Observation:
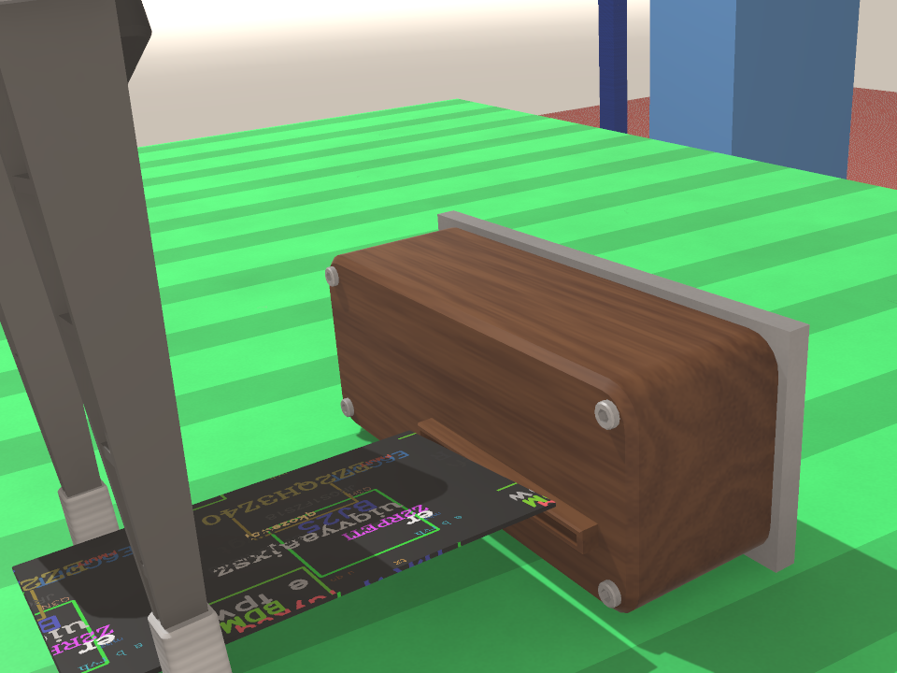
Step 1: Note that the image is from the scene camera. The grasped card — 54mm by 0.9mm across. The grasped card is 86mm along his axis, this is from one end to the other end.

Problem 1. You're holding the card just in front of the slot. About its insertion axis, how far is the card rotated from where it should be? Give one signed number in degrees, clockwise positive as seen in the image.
-7°
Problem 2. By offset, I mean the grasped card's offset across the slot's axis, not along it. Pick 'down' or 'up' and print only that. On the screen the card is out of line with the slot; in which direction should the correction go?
down
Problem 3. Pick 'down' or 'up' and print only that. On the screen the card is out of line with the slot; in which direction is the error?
up
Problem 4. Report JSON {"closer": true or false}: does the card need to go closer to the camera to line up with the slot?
{"closer": false}
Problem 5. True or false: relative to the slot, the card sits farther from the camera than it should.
False
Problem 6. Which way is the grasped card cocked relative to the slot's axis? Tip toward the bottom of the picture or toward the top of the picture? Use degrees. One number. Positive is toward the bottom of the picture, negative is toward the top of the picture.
0
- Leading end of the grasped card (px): (475, 463)
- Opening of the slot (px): (490, 482)
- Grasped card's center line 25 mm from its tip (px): (367, 504)
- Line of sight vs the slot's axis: 62 degrees
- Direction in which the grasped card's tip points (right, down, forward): [0.84, -0.25, 0.48]
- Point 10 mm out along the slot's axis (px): (449, 498)
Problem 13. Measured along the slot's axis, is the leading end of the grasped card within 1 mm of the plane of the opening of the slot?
No
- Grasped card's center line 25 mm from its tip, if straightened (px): (368, 505)
